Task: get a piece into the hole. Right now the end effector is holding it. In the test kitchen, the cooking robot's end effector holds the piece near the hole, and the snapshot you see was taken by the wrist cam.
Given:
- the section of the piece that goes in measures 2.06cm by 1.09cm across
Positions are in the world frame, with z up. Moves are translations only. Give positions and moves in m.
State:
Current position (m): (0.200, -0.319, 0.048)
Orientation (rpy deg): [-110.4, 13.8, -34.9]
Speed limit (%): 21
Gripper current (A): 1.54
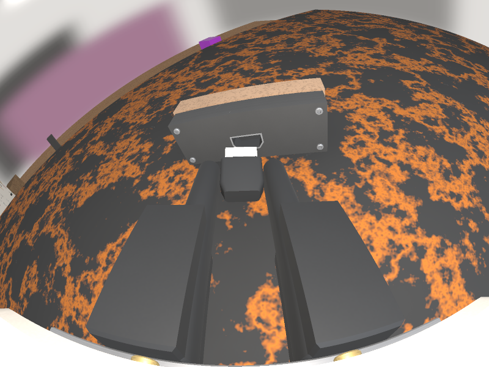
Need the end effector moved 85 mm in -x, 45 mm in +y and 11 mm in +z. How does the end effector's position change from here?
(-0.085, 0.045, 0.011)
